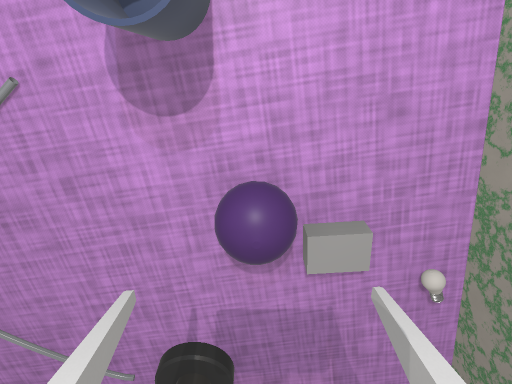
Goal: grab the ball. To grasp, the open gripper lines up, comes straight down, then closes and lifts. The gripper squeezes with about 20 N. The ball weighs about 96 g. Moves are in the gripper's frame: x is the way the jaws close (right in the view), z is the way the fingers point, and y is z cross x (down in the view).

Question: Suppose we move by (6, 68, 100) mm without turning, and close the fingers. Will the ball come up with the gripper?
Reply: No

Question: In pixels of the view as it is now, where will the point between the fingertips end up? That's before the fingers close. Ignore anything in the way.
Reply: (261, 273)

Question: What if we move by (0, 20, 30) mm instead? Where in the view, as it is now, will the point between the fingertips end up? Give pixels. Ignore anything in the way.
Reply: (253, 284)

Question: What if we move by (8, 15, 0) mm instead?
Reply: (271, 319)

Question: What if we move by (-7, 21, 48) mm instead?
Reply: (242, 265)

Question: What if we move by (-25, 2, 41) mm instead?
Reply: (208, 246)

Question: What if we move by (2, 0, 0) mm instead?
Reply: (259, 293)

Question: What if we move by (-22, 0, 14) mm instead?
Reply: (208, 272)

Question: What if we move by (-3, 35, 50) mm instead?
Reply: (249, 282)

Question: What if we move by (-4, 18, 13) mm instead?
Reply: (246, 304)
